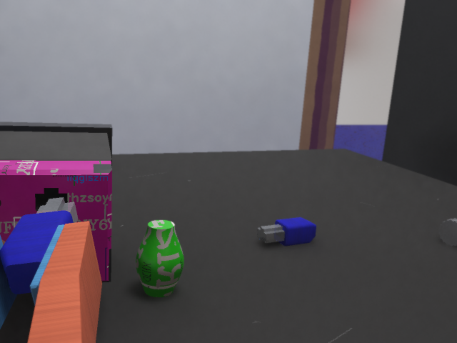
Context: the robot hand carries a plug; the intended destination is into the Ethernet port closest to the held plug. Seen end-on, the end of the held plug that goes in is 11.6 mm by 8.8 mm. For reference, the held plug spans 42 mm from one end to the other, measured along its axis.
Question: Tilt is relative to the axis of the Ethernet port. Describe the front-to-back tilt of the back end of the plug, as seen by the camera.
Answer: Leaning away from the camera
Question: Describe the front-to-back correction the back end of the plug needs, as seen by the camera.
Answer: Leaning toward the camera
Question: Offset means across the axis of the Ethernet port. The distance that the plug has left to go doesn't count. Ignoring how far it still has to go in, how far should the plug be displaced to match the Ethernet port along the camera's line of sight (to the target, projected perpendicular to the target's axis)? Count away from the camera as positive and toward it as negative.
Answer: +4 mm
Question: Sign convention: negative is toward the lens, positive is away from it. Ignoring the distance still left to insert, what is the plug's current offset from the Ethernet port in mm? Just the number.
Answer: -4
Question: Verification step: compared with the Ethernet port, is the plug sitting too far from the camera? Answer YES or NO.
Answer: NO
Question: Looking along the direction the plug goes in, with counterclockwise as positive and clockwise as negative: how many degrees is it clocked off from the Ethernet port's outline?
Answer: 10°
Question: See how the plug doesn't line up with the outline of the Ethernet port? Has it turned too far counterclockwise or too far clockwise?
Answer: counterclockwise
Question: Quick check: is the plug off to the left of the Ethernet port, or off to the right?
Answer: It's off to the right.
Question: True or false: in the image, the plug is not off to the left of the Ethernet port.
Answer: True
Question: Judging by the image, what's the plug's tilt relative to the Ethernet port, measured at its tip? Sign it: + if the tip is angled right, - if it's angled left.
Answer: 7°
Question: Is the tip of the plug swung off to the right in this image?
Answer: Yes.
